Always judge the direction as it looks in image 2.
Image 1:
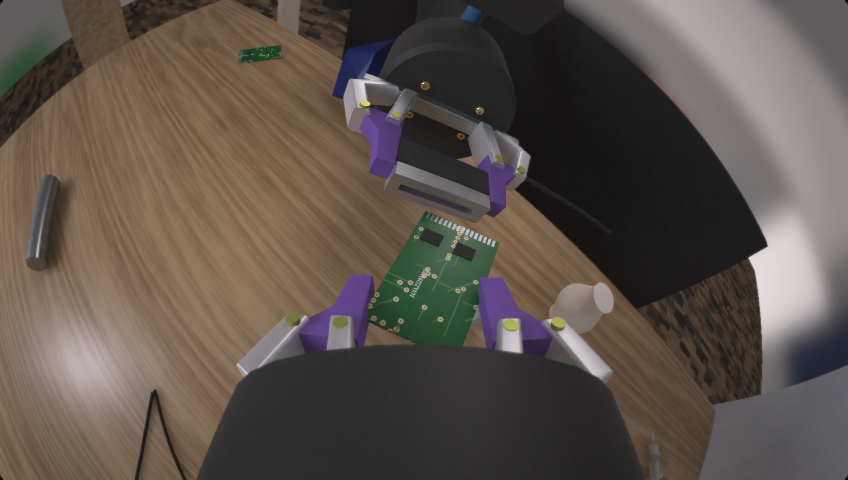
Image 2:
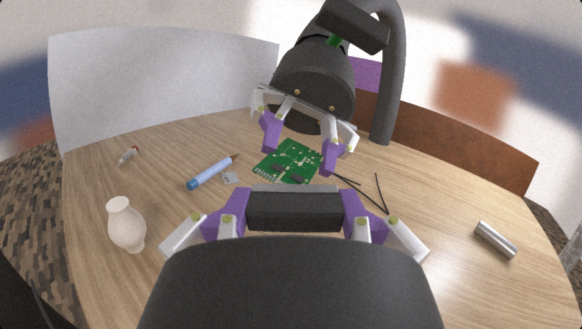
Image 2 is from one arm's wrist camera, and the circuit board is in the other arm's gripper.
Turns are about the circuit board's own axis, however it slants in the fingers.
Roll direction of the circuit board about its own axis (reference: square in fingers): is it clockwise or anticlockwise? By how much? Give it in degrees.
9° anticlockwise
